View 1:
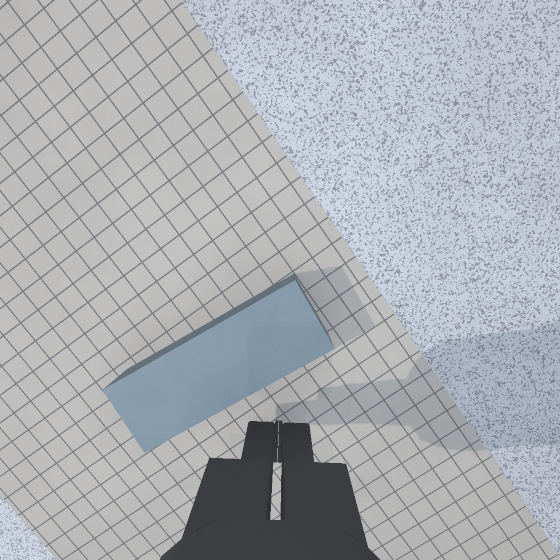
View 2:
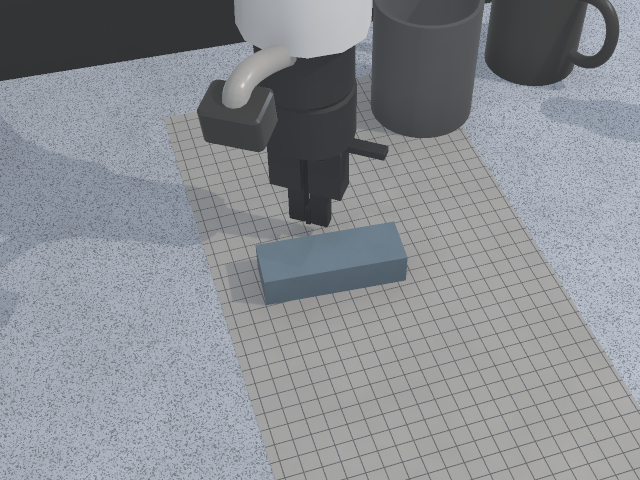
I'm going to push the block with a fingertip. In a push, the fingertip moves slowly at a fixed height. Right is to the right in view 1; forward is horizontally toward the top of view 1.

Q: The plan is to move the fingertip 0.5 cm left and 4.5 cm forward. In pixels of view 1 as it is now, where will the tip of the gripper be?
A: (268, 336)

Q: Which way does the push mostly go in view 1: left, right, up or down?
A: up

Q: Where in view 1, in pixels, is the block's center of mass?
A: (221, 359)

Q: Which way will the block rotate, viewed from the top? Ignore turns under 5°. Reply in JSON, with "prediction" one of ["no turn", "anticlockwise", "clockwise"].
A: {"prediction": "anticlockwise"}

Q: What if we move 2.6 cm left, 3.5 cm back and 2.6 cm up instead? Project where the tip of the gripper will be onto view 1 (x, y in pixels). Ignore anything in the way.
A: (213, 542)
